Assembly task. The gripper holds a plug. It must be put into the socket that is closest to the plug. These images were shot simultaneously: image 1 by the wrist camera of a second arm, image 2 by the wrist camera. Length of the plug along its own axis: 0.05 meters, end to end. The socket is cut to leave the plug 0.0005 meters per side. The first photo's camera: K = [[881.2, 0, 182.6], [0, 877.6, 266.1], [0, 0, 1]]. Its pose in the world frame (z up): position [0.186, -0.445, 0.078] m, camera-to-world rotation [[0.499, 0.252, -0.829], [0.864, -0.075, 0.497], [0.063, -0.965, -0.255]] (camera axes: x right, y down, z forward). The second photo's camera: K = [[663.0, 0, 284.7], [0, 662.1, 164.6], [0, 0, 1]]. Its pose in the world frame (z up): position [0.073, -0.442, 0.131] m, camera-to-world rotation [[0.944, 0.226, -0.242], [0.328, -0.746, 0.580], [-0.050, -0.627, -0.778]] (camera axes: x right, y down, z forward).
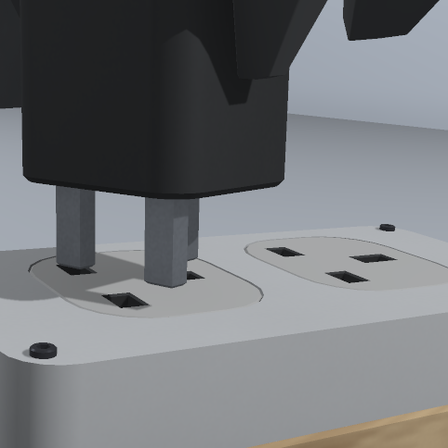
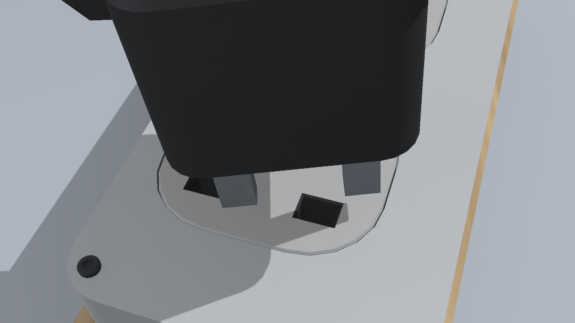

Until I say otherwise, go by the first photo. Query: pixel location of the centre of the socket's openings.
[143, 279]
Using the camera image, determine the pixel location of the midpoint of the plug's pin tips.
[152, 266]
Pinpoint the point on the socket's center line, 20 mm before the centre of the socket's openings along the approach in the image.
[149, 178]
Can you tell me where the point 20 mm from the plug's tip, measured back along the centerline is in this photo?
[154, 161]
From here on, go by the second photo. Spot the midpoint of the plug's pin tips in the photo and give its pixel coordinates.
[298, 153]
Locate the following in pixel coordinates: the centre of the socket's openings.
[278, 158]
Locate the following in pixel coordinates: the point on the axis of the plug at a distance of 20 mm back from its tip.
[286, 76]
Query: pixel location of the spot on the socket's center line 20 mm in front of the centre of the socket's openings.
[272, 85]
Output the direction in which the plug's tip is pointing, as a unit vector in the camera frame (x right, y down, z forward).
[0.11, 0.63, 0.77]
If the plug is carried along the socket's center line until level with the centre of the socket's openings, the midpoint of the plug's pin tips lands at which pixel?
[298, 165]
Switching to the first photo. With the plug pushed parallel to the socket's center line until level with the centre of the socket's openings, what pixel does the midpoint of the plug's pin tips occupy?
[151, 285]
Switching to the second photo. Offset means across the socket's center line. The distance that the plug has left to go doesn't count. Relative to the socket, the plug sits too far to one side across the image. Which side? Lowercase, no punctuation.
right
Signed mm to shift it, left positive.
3.8 mm
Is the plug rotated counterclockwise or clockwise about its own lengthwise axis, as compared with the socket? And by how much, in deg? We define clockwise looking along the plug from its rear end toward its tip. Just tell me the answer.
21 degrees counterclockwise
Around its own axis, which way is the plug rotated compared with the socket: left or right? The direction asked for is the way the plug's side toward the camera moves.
right
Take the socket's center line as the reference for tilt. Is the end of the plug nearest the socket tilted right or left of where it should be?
right
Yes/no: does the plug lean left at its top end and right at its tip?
yes
